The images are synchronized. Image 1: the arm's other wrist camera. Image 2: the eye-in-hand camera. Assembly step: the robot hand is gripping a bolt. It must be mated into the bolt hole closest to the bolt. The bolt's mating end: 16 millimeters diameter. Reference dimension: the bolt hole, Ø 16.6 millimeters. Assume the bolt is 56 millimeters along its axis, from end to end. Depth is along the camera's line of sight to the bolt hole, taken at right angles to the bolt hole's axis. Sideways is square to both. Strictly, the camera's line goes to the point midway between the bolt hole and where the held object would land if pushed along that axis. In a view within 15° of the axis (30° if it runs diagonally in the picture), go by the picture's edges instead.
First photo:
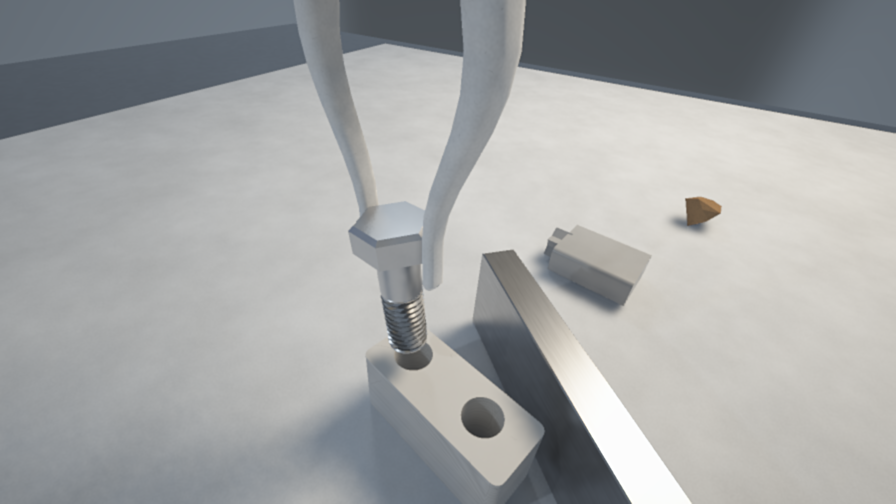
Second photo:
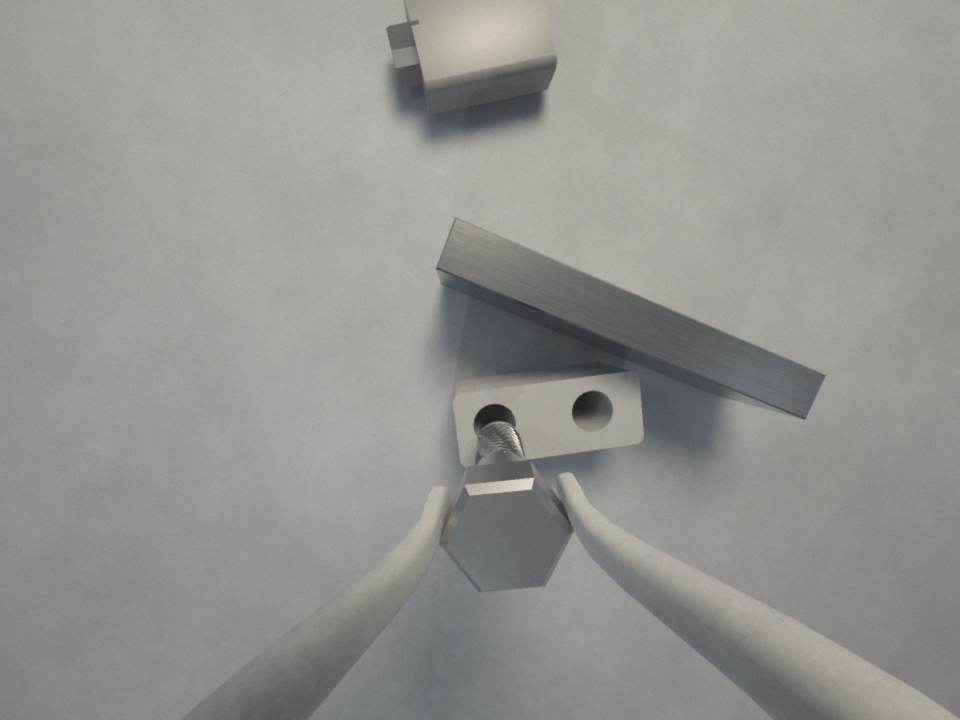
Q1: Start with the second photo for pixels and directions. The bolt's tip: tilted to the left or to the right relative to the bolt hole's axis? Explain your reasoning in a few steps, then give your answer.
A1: Tip at [499, 441]
50 mm back along its center line: [505, 523]
If it were straight, that would be at [525, 512]
The difference has a component of 23.2 px to the left
At about 4.5 px/mm, that's 23.2 / 4.5 = 5.2 mm
Its rear end leans asin(5.2 / 50) = 6° that way, so its tip points to the right
So: Right
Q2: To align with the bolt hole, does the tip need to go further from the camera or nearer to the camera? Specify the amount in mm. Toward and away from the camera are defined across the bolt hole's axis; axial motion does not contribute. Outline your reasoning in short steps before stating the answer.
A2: The second photo: tip at [499, 441], bolt hole at [494, 424]
The first photo: tip at [408, 339], bolt hole at [413, 354]
Let g be the gap along the axis, d the offset away from the second photo's camera, and s the offset to the right in the second photo
s ≈ -0.8 mm
In the second photo it looks 6.1 mm out along the axis: 0.29 g + 0.96 d + 0.01 s = 6.1
In the first photo it looks 5.8 mm out along the axis: 0.61 g - 0.66 d - 0.44 s = 5.8
Solving: g = 11.9 mm, d = 2.8 mm
So: 2.8 mm nearer
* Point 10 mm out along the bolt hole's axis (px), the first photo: [413, 338]
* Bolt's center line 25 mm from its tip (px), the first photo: [402, 292]
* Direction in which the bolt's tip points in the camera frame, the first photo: [0.03, 0.81, 0.58]
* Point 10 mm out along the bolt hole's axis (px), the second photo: [497, 432]
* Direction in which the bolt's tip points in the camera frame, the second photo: [0.02, -0.15, 0.99]
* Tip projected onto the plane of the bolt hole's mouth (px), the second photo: [495, 432]
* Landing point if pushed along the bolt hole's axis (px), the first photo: [408, 357]
